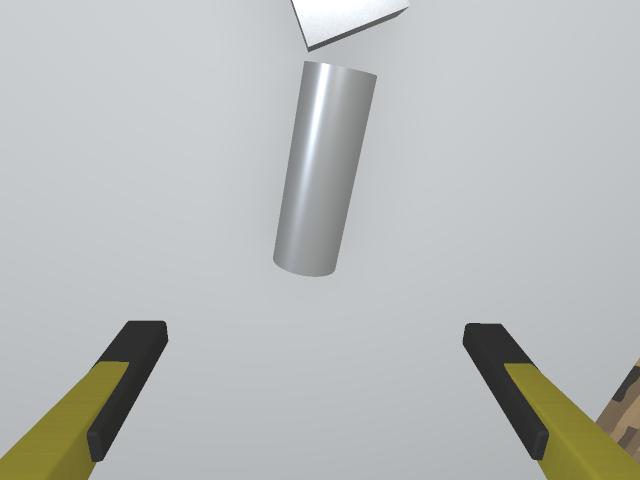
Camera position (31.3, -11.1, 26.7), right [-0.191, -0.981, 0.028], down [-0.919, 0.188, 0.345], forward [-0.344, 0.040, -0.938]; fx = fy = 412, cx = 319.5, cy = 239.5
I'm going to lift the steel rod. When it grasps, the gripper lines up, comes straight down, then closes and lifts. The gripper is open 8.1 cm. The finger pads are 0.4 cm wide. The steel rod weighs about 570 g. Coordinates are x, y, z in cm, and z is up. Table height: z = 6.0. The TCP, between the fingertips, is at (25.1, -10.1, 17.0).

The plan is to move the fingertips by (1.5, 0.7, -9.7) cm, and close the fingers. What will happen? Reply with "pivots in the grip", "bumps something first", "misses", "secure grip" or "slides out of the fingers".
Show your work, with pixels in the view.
Open fingertips: (207, 195) and (375, 198)
Their height above the table: 1.3 cm
Way in: clear.
The fingers overlap it by 1.9 cm from their tips.
Width at the pads: 3.3 cm
Once gripped, the pads press on it about 10° from head-on.
Weight: about 570 g
Center of mass: (321, 173), 1.3 cm horizontally from the middle of where it's gripped
The pads can hold that.
Answer: secure grip

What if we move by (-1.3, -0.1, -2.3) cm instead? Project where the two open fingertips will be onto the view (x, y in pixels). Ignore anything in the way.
(205, 326) and (444, 328)

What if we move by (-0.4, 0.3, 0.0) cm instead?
(163, 345) and (454, 347)

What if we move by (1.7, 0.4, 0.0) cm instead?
(133, 279) and (444, 282)

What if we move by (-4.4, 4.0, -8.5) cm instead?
(172, 325) and (333, 326)

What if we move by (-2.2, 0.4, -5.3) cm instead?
(216, 307) and (411, 308)

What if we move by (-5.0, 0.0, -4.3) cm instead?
(240, 375) and (434, 376)

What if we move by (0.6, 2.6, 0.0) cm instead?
(66, 331) and (366, 333)

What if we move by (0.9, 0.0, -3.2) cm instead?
(189, 255) and (428, 258)
